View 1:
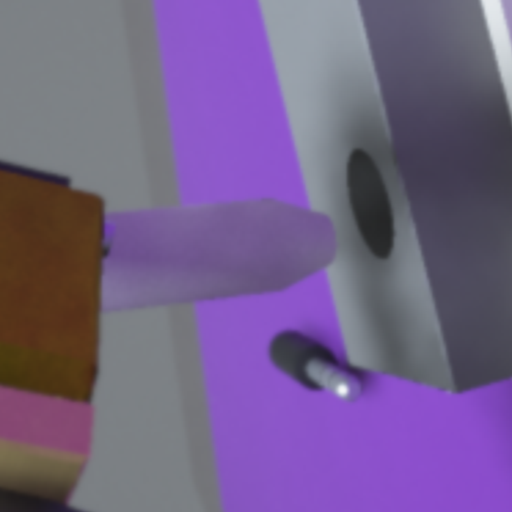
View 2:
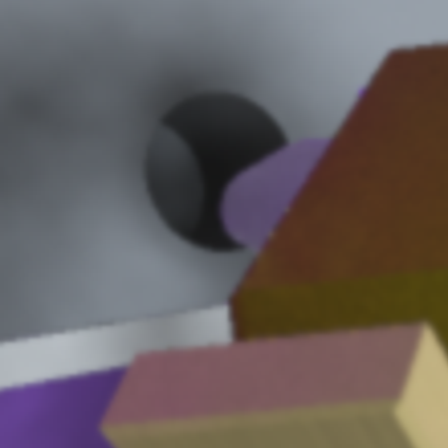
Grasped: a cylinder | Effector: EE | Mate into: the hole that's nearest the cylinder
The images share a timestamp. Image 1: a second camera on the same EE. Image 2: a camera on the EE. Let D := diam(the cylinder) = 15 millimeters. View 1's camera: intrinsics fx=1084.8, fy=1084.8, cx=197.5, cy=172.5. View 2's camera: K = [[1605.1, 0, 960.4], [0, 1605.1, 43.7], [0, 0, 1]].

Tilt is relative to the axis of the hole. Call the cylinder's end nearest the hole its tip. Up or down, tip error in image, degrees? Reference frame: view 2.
Up 7°

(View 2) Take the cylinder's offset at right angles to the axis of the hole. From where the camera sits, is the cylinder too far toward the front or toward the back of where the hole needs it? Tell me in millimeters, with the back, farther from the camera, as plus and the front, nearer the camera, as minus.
-4.2 mm

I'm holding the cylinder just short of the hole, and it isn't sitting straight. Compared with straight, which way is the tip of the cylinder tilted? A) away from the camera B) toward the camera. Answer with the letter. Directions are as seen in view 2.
B

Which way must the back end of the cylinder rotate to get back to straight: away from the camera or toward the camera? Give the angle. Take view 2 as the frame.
Toward the camera, 8°

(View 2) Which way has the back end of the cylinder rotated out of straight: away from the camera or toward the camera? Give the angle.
Away from the camera, 8°

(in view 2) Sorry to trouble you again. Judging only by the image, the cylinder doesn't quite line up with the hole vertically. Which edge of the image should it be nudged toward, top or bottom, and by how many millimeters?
Top, 4.9 mm

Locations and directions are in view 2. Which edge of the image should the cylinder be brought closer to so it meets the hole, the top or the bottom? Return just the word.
top
